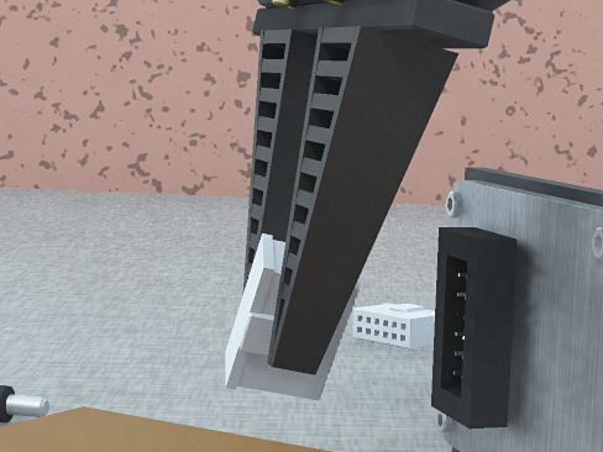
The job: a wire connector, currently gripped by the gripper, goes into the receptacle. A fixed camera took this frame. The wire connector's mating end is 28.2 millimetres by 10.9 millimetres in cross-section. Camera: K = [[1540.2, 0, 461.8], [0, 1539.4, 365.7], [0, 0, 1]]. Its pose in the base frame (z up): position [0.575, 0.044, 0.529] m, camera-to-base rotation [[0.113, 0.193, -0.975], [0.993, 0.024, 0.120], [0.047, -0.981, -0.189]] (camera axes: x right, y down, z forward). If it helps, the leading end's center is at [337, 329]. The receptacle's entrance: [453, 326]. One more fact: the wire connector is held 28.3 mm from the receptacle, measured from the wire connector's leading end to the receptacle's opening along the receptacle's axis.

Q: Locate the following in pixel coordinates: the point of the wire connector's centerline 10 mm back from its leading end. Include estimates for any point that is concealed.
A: [288, 320]
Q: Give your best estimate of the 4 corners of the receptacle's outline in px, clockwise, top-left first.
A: [446, 254], [467, 261], [460, 398], [440, 387]
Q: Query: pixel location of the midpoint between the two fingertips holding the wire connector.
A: [276, 357]
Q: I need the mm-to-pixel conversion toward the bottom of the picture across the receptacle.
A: 4.8
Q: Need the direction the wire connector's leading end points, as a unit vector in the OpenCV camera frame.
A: [0.94, 0.18, 0.30]
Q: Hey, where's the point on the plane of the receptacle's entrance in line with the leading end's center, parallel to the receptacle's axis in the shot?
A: [469, 327]
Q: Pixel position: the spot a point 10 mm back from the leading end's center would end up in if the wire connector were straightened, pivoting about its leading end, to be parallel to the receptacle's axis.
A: [288, 330]
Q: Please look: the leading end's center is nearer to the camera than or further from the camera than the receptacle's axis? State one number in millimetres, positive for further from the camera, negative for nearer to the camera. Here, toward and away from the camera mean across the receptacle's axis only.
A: -8.7
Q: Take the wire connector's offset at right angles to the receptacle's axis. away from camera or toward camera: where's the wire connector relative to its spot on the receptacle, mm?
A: toward camera, 8.7 mm
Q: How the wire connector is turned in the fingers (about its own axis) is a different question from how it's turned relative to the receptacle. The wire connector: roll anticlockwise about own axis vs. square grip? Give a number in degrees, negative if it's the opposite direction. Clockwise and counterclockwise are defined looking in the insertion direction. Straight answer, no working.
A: -29.0
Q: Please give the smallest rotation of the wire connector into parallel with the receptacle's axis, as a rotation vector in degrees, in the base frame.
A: [11, 3, 7]
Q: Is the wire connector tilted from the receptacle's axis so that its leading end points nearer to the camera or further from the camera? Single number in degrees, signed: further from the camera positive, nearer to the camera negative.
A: -5.0
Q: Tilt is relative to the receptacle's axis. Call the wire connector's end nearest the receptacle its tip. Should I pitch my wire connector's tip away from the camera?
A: Yes.
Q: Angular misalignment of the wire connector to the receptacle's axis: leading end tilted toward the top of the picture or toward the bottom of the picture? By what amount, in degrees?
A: 12.0 degrees down
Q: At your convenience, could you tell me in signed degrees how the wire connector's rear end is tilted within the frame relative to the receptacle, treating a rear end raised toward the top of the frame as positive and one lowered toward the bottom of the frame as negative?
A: +12.0°
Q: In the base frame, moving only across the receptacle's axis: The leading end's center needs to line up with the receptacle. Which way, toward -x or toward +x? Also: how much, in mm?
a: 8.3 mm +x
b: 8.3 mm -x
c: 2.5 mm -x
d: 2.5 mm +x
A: b
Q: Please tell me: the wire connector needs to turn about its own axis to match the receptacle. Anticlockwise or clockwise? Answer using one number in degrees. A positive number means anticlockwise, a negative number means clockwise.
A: 28.6
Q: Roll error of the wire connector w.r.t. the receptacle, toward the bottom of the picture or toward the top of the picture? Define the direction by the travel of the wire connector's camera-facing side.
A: down
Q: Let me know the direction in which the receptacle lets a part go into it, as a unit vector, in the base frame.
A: [-0.27, 0.96, 0.00]
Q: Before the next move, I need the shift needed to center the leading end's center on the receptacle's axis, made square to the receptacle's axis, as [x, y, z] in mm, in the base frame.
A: [-8.3, -2.3, -1.3]
